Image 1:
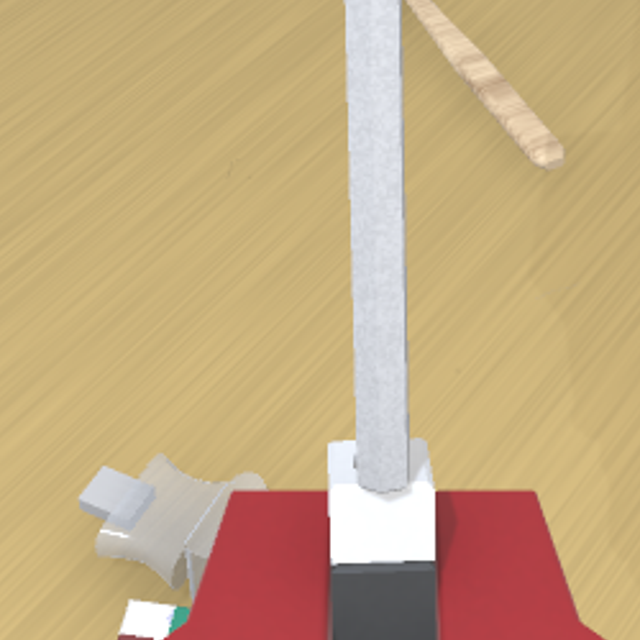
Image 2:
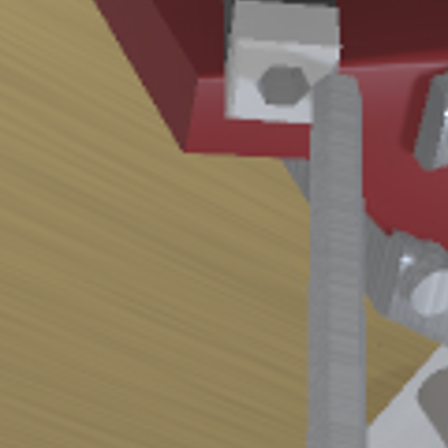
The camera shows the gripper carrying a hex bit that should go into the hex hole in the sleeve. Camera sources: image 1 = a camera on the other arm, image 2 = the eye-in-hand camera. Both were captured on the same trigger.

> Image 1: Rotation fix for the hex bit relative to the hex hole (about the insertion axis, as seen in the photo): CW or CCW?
CCW
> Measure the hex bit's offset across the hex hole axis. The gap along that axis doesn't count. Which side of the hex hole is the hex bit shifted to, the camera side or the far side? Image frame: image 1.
The camera side, 3.6 mm.
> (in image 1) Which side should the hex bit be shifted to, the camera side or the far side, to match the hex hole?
The far side, 3.6 mm.
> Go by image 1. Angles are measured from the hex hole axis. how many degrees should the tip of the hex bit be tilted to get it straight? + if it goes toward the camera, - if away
-3°
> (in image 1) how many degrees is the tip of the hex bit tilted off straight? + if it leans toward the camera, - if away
+3°
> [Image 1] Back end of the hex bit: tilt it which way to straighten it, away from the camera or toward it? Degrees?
Toward the camera, 3°
